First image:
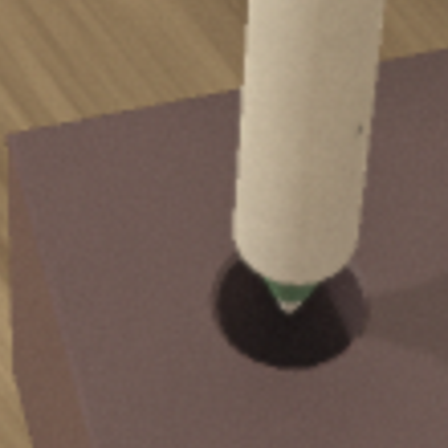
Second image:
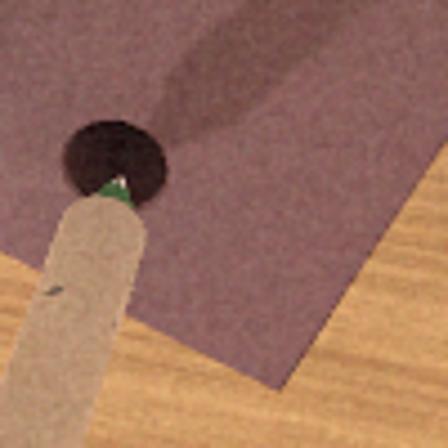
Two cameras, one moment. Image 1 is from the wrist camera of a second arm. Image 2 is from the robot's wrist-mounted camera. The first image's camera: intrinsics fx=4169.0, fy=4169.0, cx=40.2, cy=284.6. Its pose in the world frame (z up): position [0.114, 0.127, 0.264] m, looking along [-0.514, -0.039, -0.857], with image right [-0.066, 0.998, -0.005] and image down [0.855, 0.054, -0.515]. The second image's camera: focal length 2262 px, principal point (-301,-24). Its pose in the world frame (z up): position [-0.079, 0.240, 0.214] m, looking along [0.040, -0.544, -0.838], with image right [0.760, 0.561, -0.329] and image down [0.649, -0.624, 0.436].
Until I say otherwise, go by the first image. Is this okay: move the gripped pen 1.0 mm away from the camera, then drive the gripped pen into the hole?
Yes. It's already straight, so go ahead.

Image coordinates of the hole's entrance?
(290,301)

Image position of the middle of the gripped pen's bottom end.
(289,307)

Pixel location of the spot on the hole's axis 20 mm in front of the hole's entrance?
(305,136)

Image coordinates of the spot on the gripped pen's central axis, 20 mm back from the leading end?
(304,141)

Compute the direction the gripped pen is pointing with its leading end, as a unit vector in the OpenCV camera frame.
[0.01, 0.52, 0.86]

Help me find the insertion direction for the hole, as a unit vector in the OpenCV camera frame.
[0.01, 0.52, 0.86]

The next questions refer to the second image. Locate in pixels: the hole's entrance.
(115,166)

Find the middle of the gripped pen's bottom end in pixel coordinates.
(120,179)

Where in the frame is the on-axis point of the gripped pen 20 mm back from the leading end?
(81,295)

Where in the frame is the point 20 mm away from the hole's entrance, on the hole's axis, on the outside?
(75,280)

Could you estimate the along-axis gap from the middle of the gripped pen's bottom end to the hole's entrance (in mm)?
1.0 mm

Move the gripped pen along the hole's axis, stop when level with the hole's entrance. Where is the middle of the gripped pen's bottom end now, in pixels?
(122,174)

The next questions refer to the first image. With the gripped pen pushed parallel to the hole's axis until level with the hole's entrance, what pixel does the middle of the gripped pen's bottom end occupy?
(288,315)
